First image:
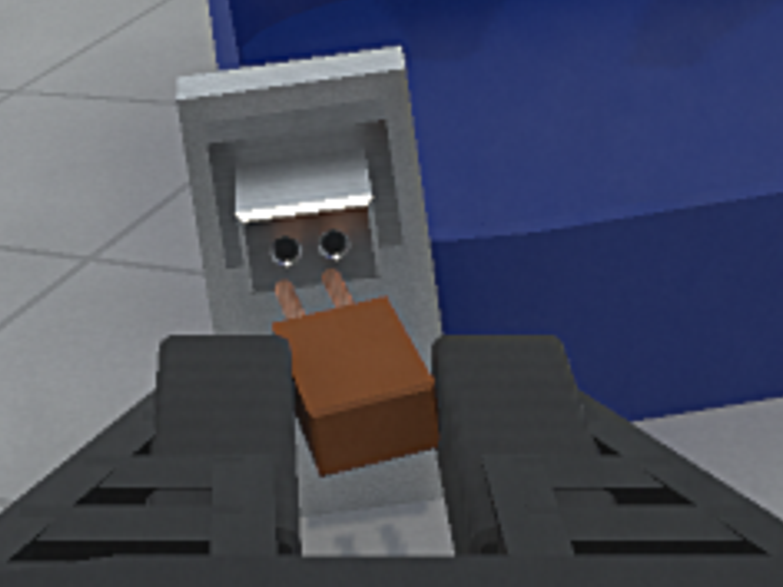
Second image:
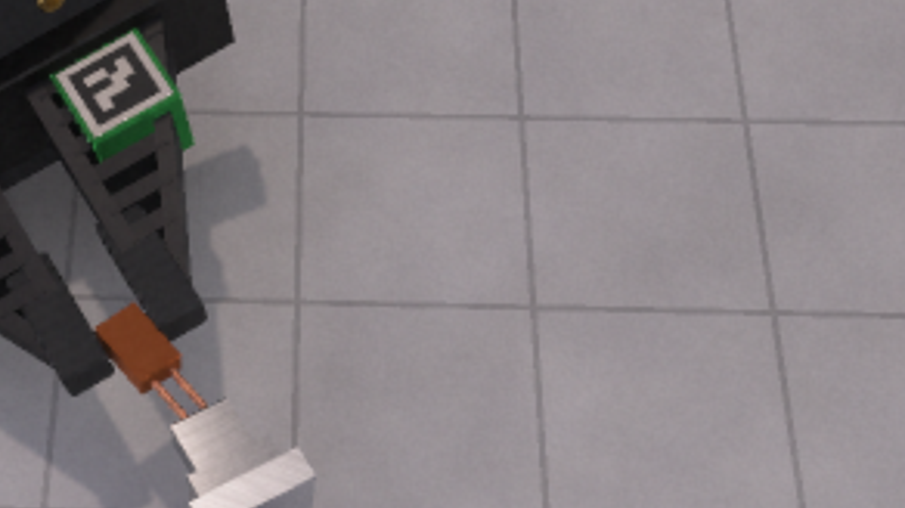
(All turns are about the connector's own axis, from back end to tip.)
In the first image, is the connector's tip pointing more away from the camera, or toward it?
Away

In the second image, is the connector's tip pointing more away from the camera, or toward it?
Toward

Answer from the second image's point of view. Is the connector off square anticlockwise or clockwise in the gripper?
Clockwise

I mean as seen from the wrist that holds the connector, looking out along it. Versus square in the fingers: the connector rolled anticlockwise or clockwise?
Anticlockwise
